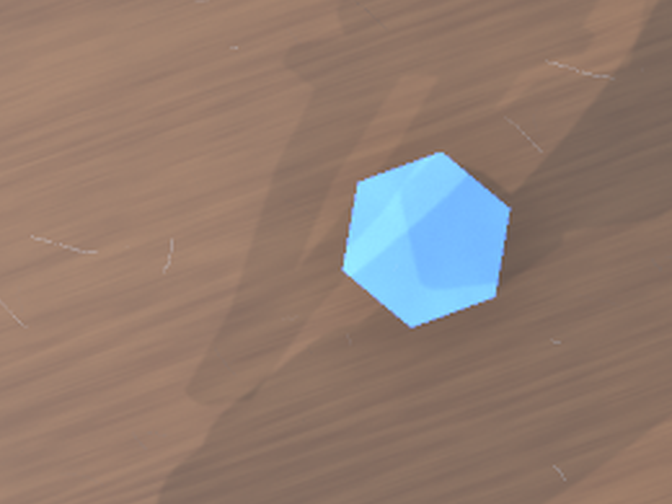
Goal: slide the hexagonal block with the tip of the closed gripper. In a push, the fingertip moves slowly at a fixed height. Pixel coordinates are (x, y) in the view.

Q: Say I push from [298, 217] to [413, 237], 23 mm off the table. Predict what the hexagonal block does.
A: It slides along with almost no turn.
